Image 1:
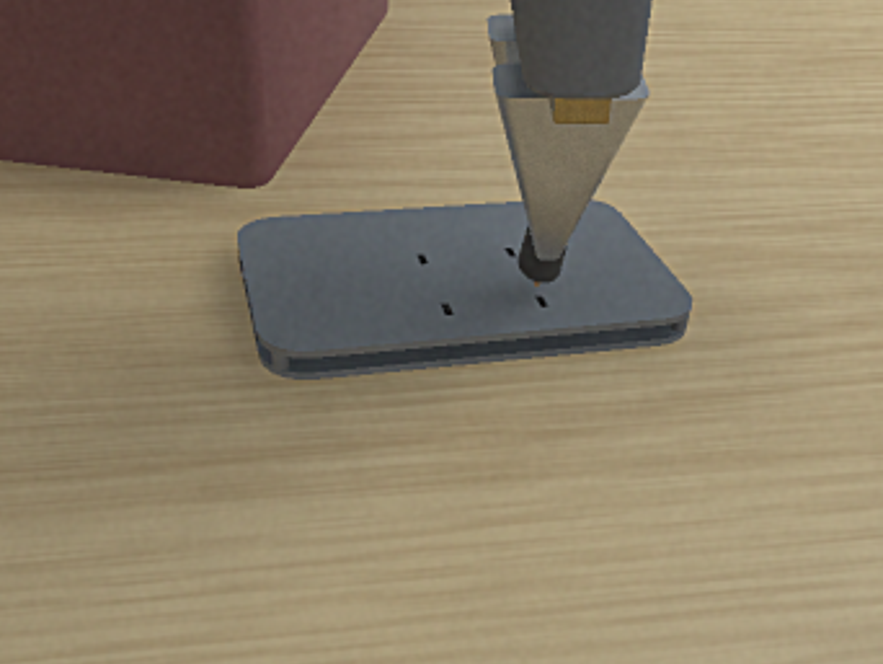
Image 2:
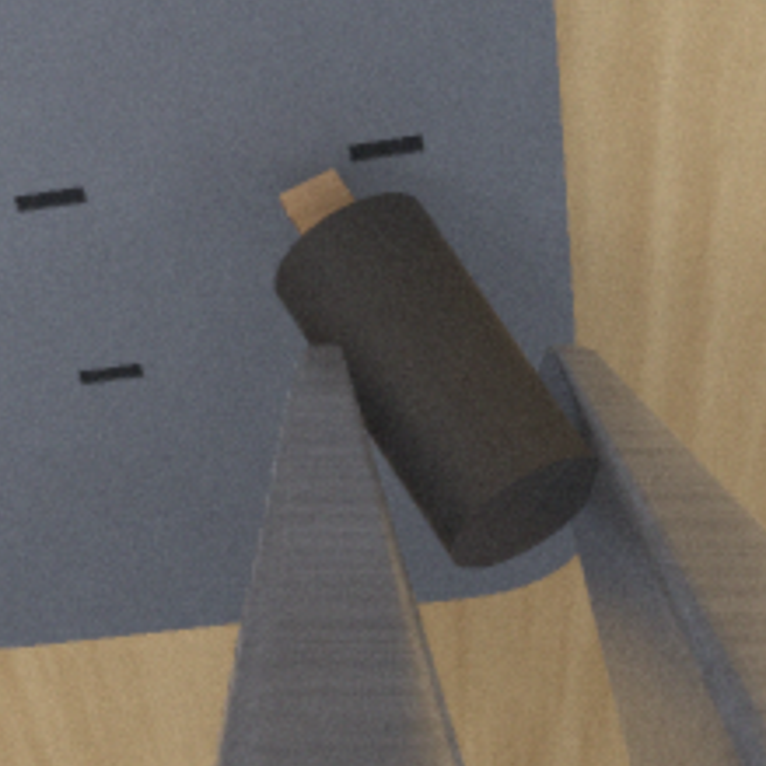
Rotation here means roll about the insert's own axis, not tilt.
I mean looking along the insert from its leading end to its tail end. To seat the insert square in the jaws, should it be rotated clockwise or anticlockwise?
anticlockwise

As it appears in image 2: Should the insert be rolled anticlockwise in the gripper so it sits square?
no
